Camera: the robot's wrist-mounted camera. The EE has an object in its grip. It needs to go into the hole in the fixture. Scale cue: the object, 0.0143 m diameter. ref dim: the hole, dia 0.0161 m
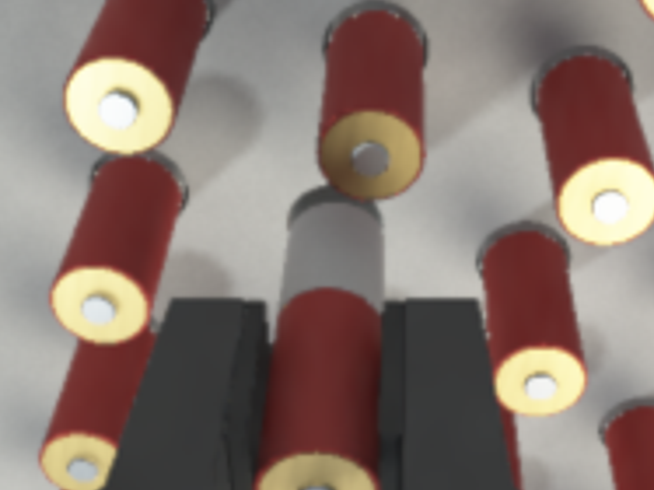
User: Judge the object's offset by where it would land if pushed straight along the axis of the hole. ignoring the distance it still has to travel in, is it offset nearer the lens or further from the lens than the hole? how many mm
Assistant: nearer the lens, 11.4 mm

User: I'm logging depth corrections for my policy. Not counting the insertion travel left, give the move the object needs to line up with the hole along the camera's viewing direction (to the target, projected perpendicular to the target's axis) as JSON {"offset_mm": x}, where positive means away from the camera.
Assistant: {"offset_mm": 11.4}

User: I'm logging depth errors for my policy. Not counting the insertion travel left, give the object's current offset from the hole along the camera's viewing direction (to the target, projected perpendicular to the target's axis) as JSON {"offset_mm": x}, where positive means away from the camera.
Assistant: {"offset_mm": -11.4}
